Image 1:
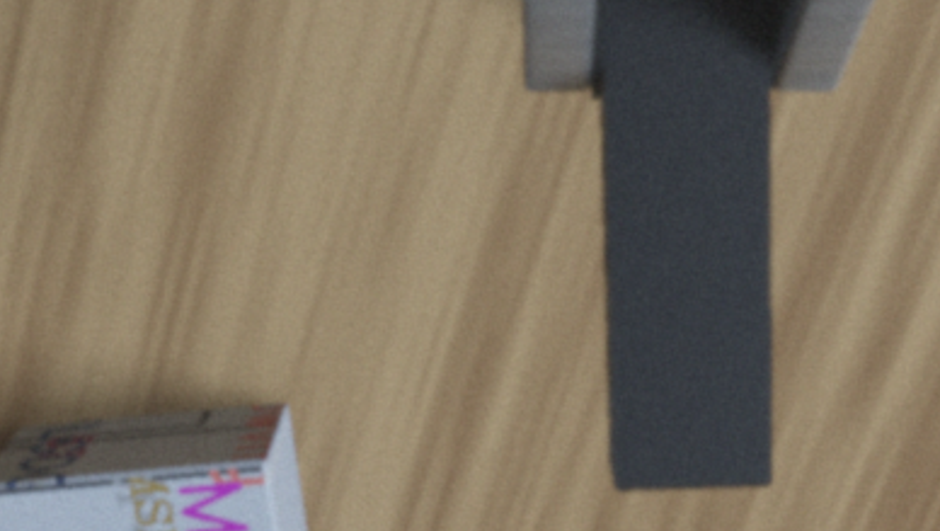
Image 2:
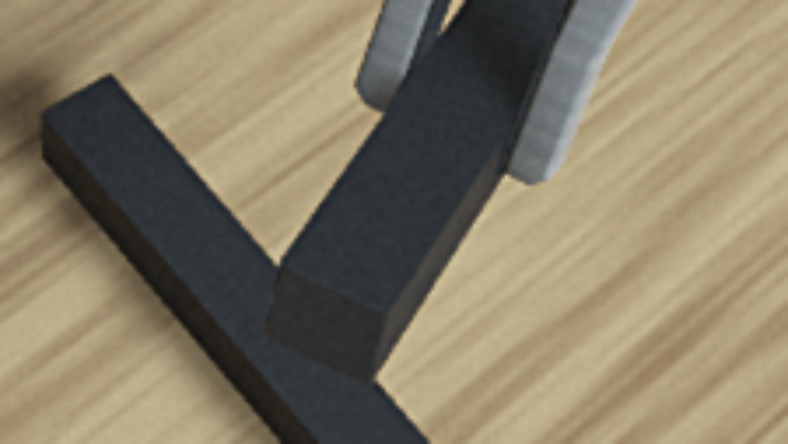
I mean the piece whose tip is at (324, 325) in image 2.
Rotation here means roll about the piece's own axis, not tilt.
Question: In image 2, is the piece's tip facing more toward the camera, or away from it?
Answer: toward
